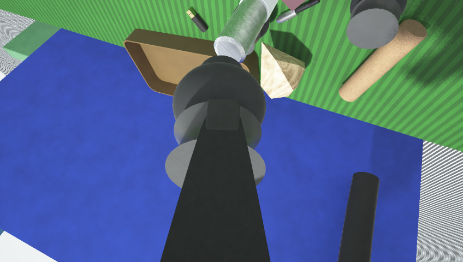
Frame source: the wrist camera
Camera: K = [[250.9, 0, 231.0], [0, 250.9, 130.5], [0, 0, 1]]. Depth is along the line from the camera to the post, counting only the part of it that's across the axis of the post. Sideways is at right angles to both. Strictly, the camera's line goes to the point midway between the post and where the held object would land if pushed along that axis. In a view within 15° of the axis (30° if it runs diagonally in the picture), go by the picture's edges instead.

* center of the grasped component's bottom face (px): (221, 76)
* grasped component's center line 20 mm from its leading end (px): (220, 96)
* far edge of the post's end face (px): (223, 61)
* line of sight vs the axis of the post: 48°
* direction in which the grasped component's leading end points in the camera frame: [0.01, -0.71, 0.70]
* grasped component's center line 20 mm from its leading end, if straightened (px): (207, 100)
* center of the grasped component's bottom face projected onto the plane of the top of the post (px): (232, 57)
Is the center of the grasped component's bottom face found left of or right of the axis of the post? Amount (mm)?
right, 3.9 mm
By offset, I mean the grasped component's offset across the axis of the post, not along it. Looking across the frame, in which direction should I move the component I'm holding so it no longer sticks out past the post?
To the left.
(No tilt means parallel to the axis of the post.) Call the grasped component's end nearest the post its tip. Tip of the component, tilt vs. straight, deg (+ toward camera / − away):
-23°
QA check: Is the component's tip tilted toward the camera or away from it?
The tip is tilted 23° away from the camera.
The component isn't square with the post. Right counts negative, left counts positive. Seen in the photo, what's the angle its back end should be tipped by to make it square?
14°
